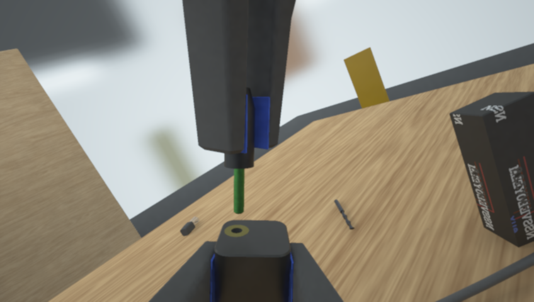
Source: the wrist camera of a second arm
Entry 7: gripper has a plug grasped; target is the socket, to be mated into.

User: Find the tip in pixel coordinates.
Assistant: (238, 212)

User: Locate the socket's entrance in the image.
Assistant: (236, 230)

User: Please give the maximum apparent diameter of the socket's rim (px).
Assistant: 11 px

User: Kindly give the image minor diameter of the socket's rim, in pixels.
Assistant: 5 px

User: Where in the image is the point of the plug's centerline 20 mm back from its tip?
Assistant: (239, 160)

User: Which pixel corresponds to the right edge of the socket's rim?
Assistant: (242, 230)

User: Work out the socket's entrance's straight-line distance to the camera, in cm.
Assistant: 9.9 cm

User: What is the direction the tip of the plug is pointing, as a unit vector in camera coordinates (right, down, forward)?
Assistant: [-0.02, 0.99, 0.12]

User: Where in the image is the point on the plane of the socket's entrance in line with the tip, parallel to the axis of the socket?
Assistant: (238, 232)

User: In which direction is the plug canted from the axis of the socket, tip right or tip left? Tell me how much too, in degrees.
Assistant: 0 degrees

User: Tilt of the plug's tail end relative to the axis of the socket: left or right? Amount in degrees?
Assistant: 0 degrees

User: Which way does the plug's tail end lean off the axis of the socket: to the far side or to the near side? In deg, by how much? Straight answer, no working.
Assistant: far side, 2 degrees

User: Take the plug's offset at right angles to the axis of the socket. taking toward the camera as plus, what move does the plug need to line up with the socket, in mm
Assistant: -1.2 mm

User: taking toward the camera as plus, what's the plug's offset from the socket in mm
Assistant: +1.2 mm
